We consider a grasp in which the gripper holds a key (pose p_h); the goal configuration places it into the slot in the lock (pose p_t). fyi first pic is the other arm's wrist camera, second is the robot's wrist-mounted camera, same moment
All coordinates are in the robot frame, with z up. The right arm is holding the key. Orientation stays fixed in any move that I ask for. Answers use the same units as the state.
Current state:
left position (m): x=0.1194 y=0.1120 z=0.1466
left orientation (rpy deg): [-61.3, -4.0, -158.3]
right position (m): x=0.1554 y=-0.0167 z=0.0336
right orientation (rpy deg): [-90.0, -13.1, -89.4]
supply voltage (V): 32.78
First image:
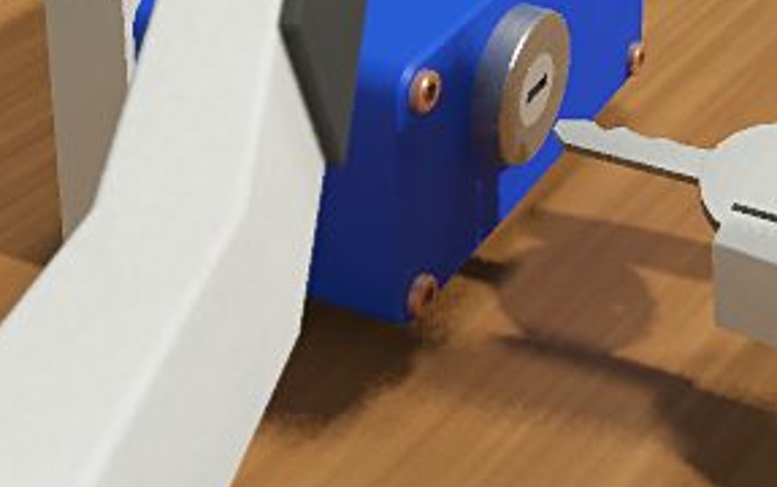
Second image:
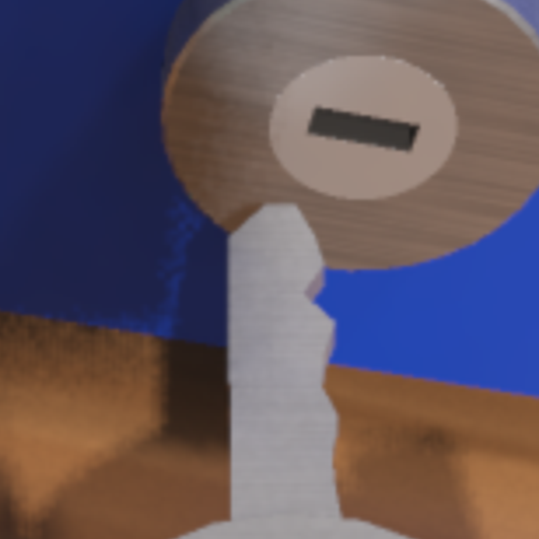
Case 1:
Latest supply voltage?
32.78 V
